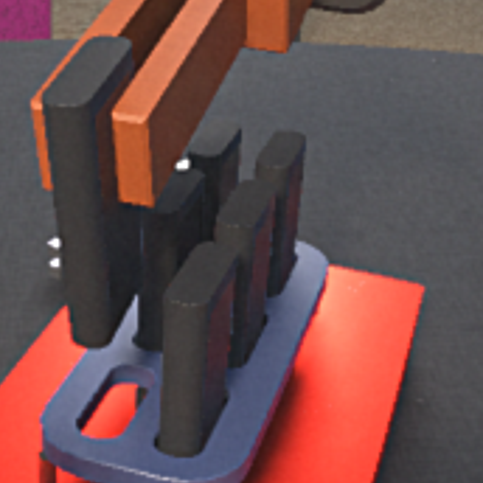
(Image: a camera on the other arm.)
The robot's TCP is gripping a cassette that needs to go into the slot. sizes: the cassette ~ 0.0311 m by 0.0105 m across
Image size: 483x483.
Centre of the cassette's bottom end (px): (108, 307)
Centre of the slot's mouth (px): (117, 399)
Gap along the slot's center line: 29 mm
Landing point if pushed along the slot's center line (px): (107, 401)
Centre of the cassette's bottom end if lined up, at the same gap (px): (118, 305)

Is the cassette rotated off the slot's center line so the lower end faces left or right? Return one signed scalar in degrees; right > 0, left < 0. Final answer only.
4

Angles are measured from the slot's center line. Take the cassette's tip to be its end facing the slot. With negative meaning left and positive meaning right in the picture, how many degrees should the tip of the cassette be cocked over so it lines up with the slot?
-4°

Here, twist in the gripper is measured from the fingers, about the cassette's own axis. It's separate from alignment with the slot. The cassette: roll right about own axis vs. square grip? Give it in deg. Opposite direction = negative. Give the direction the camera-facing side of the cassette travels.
0

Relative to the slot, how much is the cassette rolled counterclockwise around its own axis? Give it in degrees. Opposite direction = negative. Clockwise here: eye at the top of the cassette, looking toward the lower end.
0

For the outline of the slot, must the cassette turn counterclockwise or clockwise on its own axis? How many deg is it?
0 degrees

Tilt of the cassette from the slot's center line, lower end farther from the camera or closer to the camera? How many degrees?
10 degrees farther

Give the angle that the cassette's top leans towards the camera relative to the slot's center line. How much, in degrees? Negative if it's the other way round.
10

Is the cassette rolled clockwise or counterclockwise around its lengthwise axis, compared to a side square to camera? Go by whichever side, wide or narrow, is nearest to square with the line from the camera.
Clockwise
